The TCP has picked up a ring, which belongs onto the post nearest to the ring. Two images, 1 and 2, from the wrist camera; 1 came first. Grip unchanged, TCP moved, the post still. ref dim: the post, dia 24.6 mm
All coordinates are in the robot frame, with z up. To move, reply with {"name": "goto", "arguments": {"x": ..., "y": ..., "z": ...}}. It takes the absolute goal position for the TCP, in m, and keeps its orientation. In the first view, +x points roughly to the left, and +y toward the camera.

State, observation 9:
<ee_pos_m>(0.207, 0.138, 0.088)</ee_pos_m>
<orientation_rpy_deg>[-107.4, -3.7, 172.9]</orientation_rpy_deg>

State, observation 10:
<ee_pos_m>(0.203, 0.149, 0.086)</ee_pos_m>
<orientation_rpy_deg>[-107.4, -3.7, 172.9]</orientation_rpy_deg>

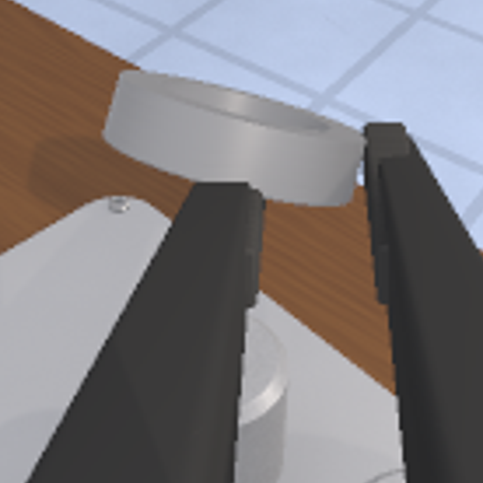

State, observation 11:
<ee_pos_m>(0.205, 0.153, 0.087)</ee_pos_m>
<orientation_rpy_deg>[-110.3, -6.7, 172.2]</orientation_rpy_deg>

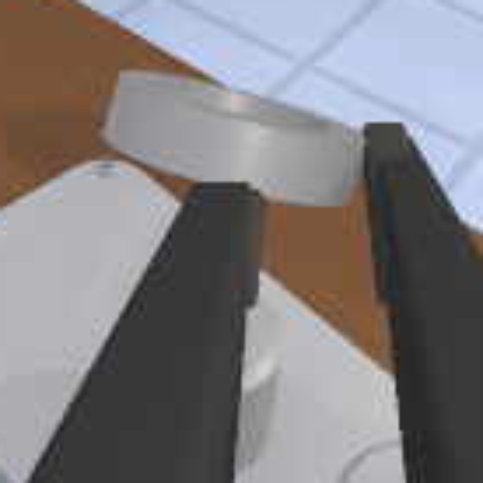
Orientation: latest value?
[-110.3, -6.7, 172.2]

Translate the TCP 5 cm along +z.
{"name": "goto", "arguments": {"x": 0.205, "y": 0.153, "z": 0.137}}
